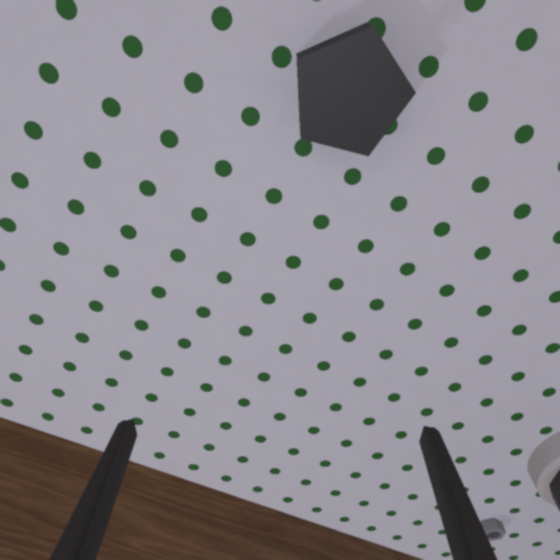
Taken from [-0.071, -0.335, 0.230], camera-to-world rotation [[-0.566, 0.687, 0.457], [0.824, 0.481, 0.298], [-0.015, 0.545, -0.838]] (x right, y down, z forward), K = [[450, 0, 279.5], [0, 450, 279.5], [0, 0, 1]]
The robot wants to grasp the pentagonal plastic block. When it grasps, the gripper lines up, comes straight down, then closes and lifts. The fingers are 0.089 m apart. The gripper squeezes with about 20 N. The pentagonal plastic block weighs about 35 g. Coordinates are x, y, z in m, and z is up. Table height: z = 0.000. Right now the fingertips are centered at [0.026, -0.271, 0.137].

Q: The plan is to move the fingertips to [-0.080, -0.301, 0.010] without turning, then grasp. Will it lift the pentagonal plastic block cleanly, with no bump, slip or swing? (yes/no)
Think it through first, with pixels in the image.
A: Open fingertips: [260, 18] and [470, 22]
Their height above the table: 0.010 m
Way in: clear.
The fingers overlap it by 0.011 m from their tips.
They only catch its edge, so the first finger pushes it aside.
Answer: no

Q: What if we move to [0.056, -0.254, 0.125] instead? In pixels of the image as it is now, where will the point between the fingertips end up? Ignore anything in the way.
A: [269, 463]

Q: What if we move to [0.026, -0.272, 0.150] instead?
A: [274, 463]
